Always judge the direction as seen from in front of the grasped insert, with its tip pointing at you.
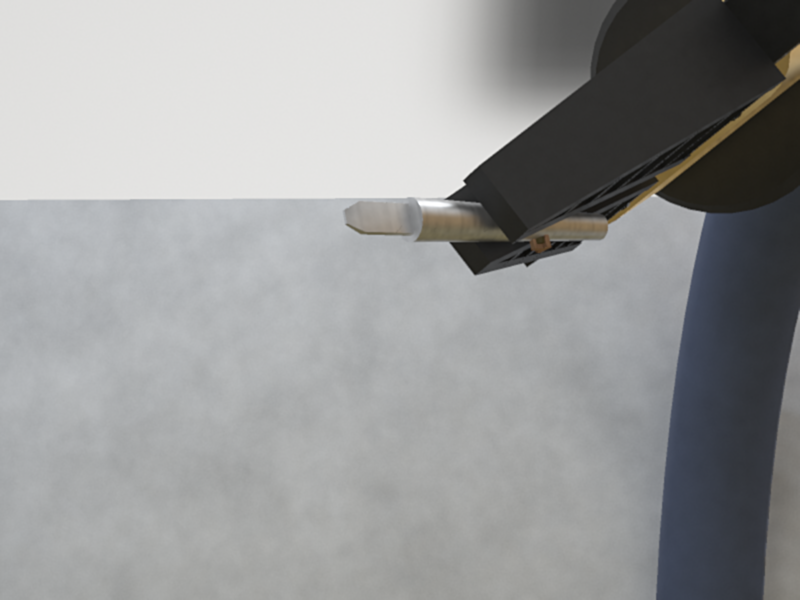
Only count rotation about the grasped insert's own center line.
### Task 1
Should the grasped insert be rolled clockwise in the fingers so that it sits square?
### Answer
no
